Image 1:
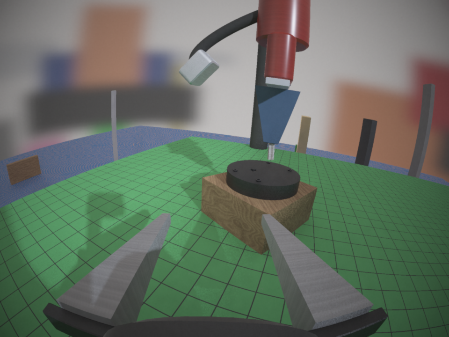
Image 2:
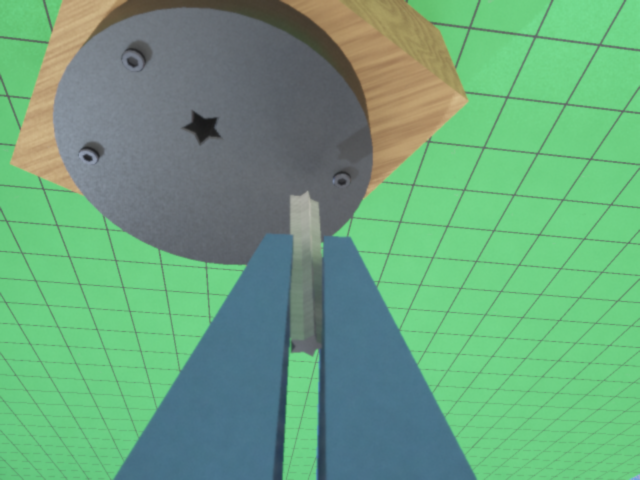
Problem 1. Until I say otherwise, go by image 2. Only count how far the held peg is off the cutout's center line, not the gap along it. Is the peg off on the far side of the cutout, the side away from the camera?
Yes

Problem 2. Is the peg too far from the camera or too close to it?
Too far from the camera, by 11.8 mm.

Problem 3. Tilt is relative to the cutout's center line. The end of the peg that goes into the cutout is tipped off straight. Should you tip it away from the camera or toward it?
toward

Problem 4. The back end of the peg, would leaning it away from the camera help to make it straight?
Yes

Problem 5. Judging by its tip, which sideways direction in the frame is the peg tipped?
Left

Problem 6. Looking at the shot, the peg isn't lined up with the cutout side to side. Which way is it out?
Right

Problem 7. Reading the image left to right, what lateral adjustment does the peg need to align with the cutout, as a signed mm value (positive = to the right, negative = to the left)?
-26.6 mm
